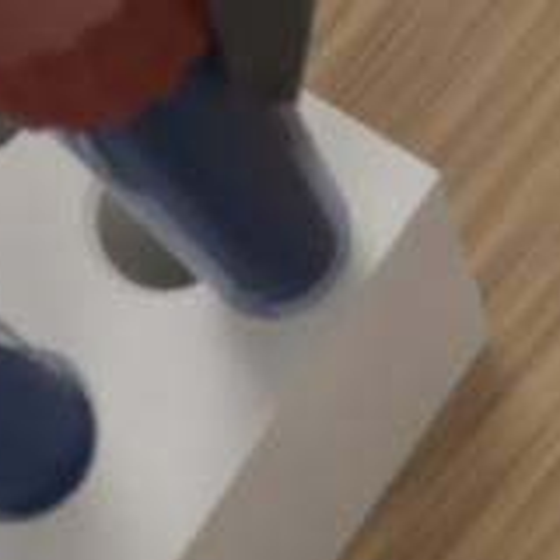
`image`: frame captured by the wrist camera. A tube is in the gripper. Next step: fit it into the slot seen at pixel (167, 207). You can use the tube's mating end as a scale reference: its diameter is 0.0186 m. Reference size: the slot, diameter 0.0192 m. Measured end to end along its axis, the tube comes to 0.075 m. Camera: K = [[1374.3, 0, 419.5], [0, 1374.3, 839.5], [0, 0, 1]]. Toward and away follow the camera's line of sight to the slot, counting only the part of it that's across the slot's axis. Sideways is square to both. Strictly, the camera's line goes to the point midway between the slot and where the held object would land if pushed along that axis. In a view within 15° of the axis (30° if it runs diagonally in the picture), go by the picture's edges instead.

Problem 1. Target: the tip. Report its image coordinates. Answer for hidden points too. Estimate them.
(274, 237)
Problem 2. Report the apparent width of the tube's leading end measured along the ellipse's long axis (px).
153 px
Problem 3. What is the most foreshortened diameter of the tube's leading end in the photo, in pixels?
141 px
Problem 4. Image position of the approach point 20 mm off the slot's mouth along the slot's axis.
(98, 112)
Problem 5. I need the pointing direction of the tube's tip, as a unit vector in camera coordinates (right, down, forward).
[0.12, -0.13, 0.98]
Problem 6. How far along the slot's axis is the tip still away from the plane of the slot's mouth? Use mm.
2.7 mm
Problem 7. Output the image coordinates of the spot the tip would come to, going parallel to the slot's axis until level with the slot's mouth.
(280, 249)
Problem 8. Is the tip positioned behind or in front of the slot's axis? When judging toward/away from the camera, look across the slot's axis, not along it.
in front
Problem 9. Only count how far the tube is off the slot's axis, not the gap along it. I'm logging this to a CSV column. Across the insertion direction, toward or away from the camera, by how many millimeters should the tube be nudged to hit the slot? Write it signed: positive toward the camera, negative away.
-12.9
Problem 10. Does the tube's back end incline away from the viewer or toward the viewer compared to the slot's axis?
toward
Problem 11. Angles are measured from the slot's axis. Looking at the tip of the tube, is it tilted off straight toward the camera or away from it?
Away
